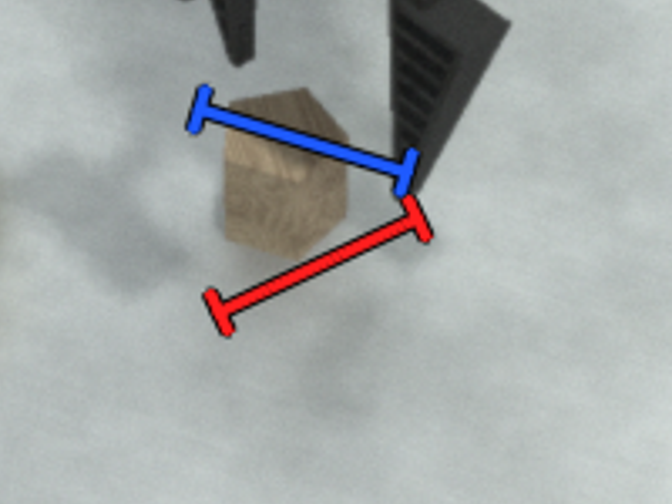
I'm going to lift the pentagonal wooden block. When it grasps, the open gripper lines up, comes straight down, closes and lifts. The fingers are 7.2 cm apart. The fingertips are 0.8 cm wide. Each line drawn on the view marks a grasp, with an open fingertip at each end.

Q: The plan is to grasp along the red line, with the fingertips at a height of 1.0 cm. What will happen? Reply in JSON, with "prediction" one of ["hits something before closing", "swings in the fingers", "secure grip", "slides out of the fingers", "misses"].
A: {"prediction": "misses"}
